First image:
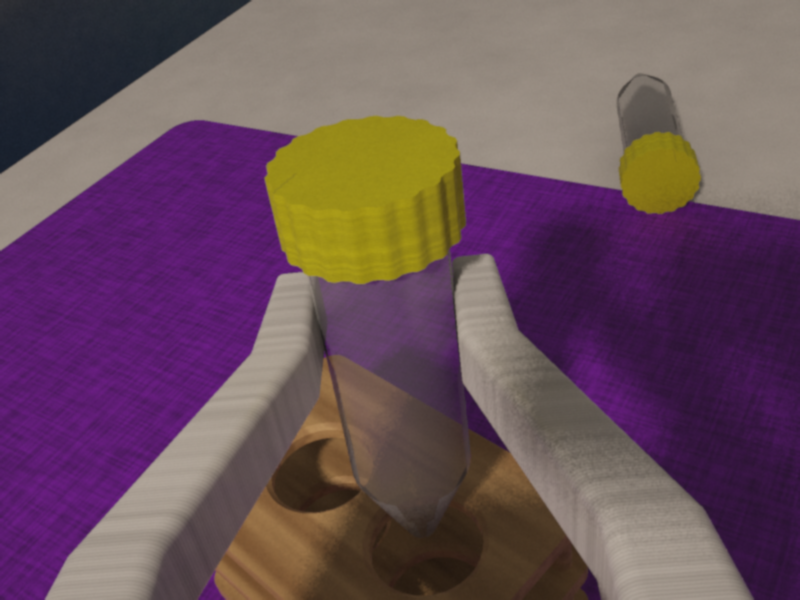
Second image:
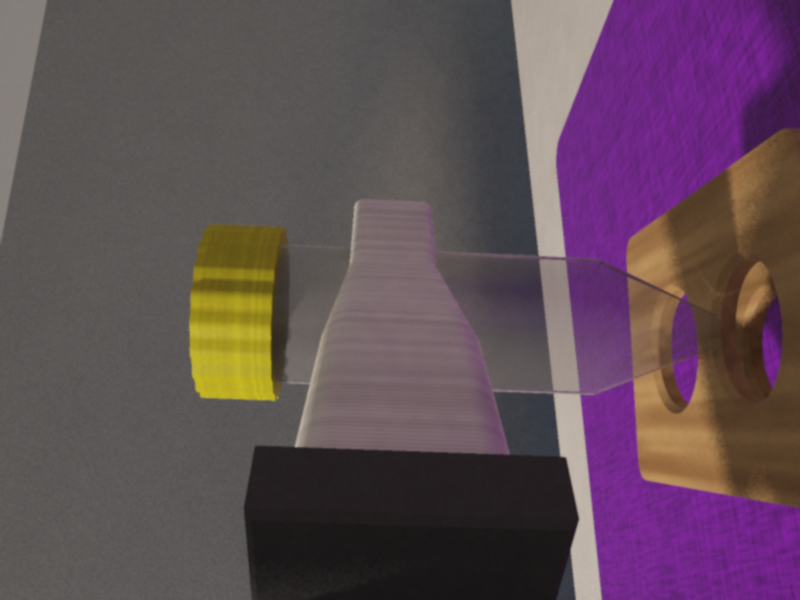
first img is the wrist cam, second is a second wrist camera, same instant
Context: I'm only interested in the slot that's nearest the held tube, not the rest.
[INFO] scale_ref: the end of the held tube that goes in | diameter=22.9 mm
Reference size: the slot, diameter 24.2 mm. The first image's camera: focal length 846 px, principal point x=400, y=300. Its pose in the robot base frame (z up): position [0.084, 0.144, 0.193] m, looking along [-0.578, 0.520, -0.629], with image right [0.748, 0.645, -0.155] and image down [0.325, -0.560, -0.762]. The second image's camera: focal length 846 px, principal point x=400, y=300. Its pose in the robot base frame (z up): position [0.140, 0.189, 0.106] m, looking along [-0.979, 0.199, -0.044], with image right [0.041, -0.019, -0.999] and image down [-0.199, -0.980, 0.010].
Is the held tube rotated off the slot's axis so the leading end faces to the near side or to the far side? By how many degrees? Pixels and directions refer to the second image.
0°

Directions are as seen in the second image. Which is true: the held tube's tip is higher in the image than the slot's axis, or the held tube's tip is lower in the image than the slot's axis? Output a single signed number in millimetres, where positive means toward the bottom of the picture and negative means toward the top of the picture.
0
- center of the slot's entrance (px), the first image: x=425, y=539
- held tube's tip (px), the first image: x=422, y=526
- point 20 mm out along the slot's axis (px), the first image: x=411, y=479
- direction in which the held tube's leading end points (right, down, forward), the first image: [0.12, 0.79, 0.60]
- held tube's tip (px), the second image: x=714, y=331
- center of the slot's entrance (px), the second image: x=743, y=330
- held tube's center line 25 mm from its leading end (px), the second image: x=567, y=325
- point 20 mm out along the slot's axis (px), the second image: x=626, y=331
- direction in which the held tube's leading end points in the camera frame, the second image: [1.00, 0.04, 0.04]
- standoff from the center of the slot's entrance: 5 mm
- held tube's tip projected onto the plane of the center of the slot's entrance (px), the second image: x=743, y=331
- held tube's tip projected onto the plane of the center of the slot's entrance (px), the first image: x=425, y=540
